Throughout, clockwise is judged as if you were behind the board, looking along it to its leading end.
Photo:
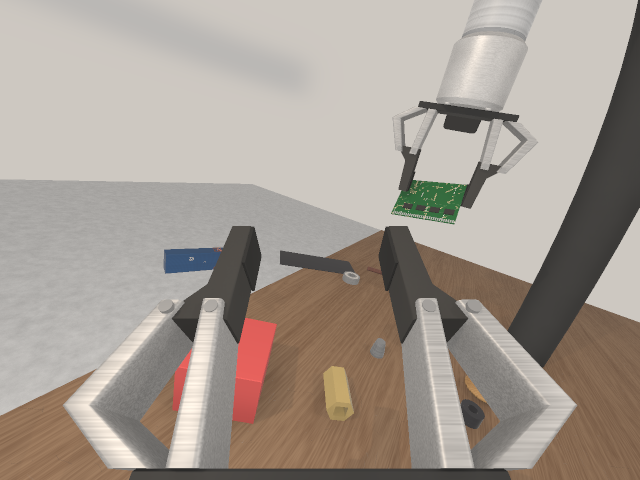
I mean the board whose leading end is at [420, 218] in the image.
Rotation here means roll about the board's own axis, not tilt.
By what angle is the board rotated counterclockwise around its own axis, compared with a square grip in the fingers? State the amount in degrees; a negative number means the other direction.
-13

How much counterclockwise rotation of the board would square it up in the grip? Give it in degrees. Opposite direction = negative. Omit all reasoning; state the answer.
+13
